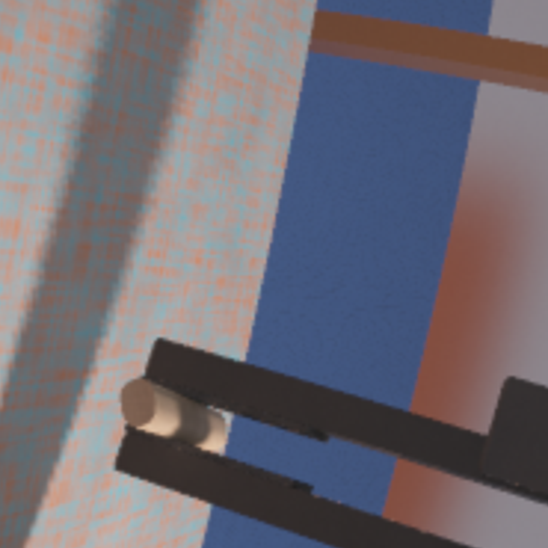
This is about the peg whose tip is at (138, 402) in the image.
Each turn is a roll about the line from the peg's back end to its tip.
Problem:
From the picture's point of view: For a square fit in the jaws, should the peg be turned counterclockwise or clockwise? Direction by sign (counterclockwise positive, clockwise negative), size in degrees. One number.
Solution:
-28.4

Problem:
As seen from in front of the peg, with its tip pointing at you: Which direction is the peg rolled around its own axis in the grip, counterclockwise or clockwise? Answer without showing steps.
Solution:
counterclockwise

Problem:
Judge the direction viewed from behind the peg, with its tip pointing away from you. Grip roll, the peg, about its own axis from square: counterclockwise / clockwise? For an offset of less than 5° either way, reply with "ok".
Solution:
clockwise
